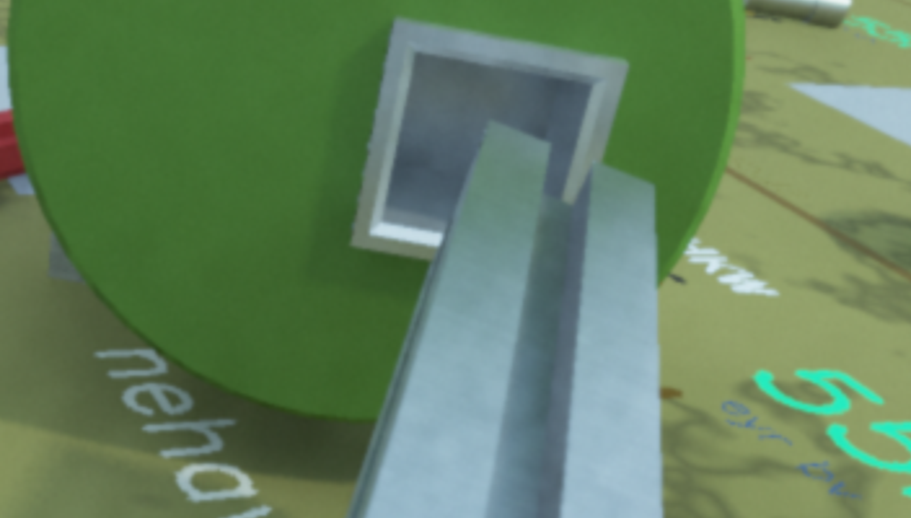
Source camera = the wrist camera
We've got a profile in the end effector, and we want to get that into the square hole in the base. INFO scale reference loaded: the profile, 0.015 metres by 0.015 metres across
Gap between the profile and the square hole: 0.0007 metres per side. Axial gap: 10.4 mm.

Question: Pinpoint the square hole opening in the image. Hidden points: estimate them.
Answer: (484, 158)

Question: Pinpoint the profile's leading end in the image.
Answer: (536, 230)

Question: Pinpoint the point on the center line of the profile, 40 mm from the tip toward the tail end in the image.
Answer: (498, 448)

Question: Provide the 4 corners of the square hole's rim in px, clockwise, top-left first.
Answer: (415, 53), (594, 87), (547, 256), (380, 226)

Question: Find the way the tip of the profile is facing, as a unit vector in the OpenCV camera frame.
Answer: [0.20, -0.52, 0.83]

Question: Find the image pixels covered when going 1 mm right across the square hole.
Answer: 10.9

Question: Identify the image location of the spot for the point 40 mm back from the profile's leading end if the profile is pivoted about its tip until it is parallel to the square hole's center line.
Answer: (587, 454)

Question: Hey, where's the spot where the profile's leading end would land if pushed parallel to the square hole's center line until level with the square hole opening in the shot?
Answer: (528, 190)

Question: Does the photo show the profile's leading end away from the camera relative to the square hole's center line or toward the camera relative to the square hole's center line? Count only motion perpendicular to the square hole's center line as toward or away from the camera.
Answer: away

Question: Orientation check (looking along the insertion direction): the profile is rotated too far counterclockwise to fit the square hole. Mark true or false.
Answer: False

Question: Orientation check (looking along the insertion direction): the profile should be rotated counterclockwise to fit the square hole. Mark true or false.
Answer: True

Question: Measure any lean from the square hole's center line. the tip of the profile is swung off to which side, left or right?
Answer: right

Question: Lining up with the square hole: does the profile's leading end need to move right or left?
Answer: left
